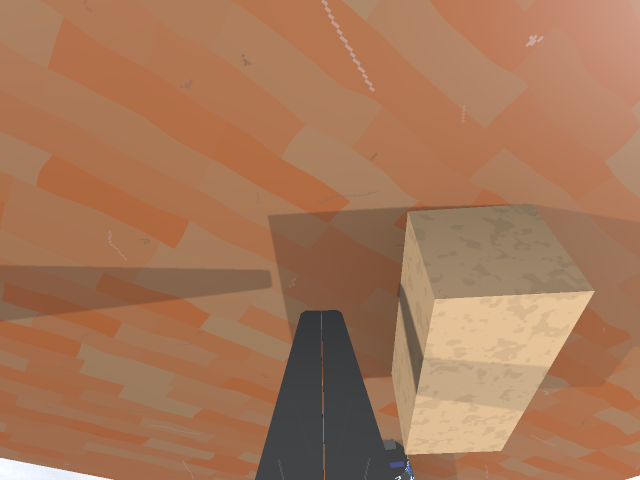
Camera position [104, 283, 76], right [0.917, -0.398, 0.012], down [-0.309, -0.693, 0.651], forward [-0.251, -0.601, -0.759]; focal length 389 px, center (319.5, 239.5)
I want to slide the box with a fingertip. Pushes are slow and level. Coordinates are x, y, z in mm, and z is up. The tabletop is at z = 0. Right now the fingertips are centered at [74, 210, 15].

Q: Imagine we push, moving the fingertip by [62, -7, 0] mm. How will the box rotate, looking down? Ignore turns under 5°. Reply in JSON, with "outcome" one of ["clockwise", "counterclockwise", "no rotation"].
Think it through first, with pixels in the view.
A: The push goes from [321, 317] to [591, 263].
In the view, it goes mostly right.
The center of mass is at [460, 345].
The push's line passes above the center of mass.
Pushing right, above the center of mass, turns it clockwise.
Answer: {"outcome": "clockwise"}

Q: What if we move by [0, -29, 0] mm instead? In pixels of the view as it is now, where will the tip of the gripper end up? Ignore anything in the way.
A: [360, 373]
